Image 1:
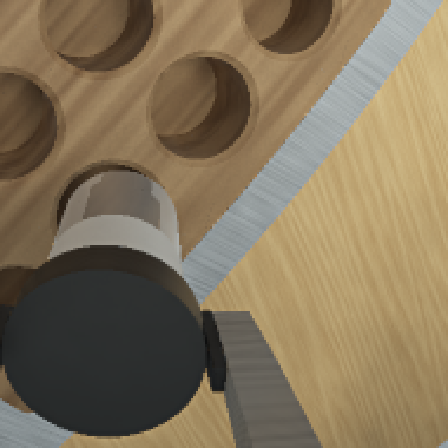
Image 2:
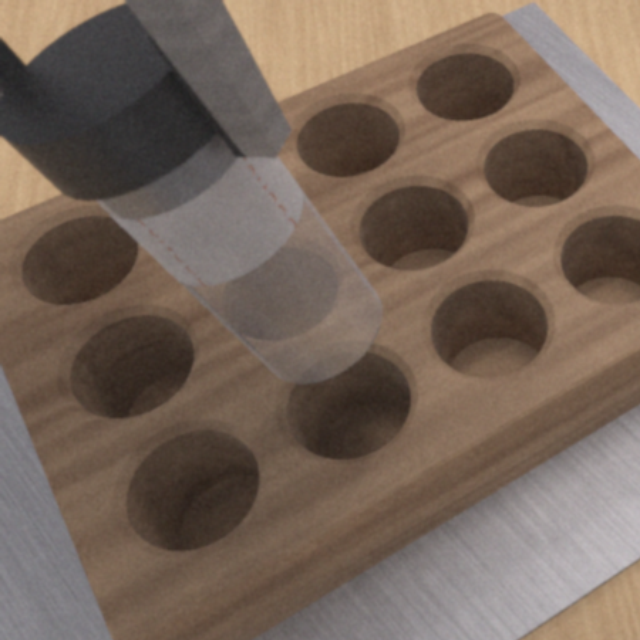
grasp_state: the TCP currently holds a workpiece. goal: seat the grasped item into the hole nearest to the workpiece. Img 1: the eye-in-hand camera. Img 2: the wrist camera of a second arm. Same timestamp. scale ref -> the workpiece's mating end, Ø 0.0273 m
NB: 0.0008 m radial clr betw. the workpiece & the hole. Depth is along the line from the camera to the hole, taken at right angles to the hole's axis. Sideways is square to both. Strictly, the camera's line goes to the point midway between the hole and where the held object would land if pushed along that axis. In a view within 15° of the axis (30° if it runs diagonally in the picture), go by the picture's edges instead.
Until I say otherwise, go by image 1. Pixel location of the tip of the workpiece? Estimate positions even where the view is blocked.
(120, 222)
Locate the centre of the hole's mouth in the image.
(110, 216)
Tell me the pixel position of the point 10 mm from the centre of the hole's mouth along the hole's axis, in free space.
(119, 230)
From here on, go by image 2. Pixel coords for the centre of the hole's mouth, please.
(347, 399)
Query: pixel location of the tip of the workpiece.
(326, 332)
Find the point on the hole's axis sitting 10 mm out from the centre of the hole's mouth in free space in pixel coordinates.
(335, 378)
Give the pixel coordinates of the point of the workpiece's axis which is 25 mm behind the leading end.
(256, 252)
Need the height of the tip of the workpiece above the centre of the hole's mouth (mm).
18.9
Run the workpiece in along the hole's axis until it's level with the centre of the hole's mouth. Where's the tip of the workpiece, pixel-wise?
(348, 377)
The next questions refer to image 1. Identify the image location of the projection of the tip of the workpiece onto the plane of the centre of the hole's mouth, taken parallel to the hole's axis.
(103, 197)
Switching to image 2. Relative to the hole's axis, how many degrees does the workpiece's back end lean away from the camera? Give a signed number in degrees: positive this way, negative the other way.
12
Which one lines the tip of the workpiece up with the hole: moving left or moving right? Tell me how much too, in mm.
2.5 mm left
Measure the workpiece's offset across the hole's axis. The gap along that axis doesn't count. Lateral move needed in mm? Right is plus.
-2.5 mm
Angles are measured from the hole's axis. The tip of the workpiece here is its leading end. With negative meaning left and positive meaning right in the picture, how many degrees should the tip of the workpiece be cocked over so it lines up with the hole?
-11°
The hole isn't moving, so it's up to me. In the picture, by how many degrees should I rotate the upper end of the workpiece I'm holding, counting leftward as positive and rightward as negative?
-11°
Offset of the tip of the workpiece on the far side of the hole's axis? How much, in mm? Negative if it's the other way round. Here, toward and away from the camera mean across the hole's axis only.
5.5
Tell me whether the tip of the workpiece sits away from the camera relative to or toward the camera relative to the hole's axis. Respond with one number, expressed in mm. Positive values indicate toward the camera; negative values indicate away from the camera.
-5.5
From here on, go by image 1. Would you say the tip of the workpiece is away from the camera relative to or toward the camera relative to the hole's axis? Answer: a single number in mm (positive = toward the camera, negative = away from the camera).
5.9
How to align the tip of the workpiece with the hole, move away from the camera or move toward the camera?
away
